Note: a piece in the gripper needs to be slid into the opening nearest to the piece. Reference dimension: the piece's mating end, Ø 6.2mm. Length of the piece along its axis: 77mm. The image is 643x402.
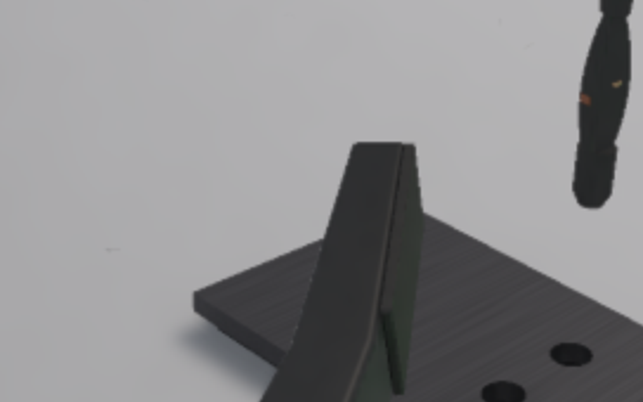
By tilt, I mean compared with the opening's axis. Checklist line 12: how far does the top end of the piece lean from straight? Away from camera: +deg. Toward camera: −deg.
2.2°
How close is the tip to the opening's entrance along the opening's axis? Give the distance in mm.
28.0 mm
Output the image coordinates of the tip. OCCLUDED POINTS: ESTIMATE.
(590, 203)
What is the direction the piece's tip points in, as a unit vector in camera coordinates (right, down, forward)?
[-0.13, 0.90, 0.41]
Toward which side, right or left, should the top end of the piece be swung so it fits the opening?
left
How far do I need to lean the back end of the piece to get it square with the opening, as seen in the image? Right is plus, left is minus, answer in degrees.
-2.2°
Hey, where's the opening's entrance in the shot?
(571, 354)
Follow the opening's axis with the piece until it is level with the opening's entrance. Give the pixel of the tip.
(577, 354)
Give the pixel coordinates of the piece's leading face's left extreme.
(577, 201)
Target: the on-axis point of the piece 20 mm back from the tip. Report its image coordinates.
(605, 82)
